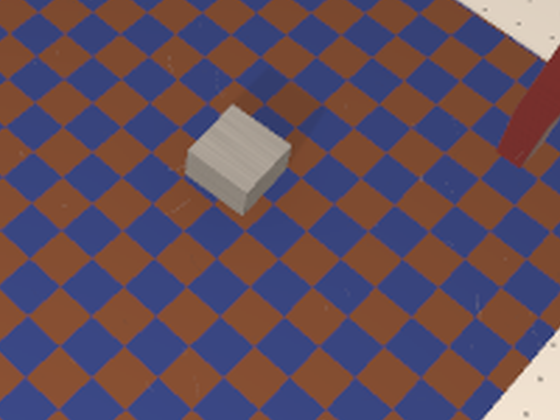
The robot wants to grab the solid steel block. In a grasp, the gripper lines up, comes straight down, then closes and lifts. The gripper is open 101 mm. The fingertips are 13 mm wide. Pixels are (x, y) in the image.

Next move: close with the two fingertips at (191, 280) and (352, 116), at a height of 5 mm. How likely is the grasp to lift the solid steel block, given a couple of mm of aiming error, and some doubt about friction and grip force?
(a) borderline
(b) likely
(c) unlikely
a
